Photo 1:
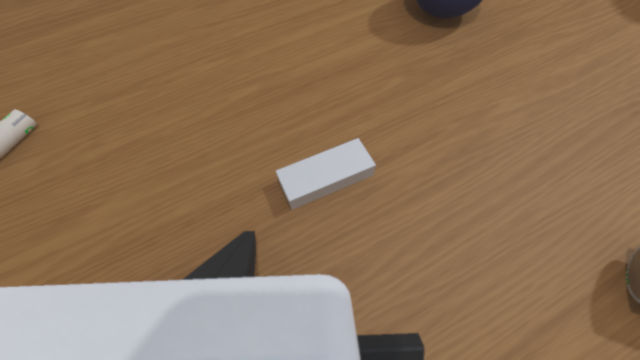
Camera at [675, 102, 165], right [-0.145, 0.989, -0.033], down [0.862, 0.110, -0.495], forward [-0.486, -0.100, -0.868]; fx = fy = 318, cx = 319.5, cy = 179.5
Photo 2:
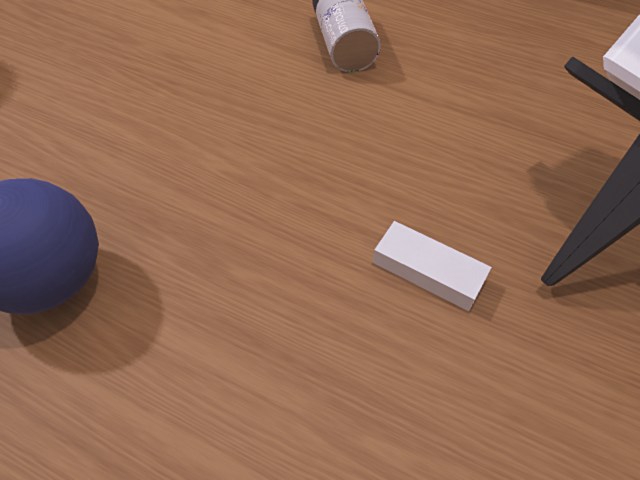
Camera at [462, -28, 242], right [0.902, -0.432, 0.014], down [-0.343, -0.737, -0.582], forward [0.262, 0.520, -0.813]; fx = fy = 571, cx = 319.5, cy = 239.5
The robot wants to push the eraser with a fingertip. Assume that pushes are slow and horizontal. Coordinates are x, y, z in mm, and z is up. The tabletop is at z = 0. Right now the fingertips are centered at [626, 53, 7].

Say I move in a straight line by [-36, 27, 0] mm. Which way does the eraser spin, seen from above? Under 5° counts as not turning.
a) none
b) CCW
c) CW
a
